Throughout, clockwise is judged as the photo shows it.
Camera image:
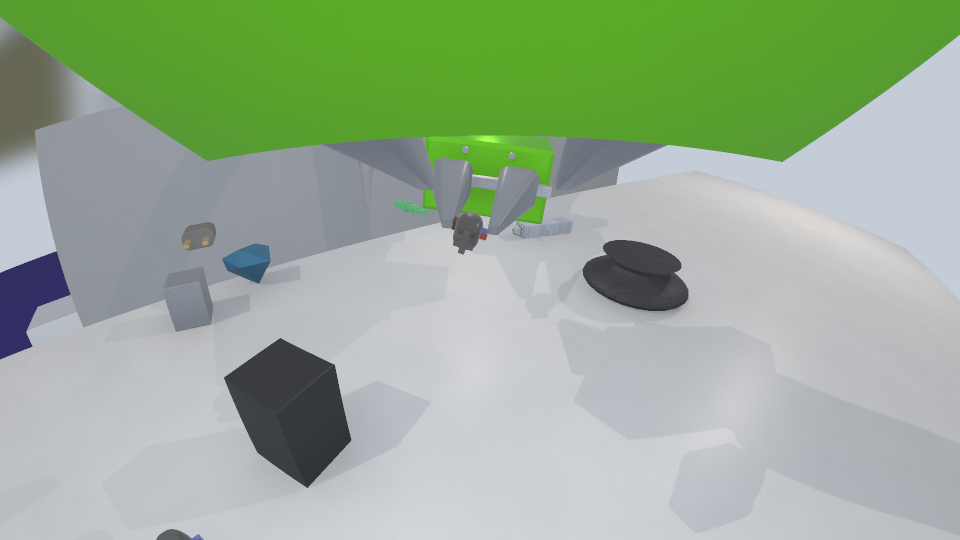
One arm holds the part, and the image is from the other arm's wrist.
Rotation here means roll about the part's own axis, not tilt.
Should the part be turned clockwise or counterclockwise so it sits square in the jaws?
Counterclockwise
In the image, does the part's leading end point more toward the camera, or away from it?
Toward
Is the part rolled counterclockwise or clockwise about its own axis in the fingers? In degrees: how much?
Clockwise, 9.6 degrees
